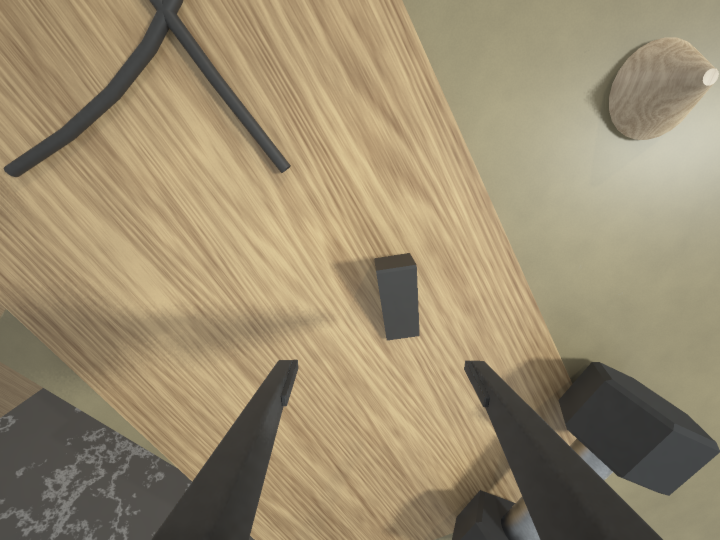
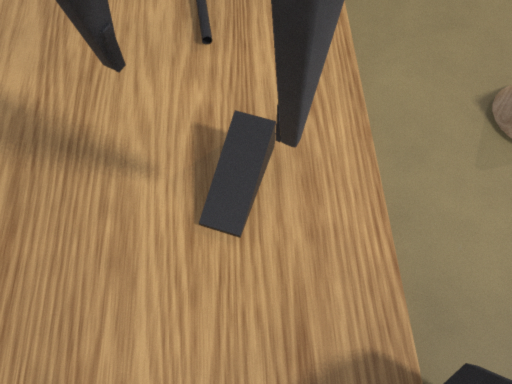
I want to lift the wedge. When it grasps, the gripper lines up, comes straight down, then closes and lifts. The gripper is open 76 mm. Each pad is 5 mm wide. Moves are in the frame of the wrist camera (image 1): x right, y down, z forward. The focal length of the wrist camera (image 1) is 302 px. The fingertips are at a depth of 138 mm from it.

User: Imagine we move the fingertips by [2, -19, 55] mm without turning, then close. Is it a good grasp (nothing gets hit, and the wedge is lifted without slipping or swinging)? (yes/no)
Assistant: yes

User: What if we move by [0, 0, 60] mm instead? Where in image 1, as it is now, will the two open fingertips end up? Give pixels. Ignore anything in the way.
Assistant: [317, 335] and [432, 335]

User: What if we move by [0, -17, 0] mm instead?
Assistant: [298, 327] and [464, 327]

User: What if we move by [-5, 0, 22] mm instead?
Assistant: [297, 350] and [440, 351]
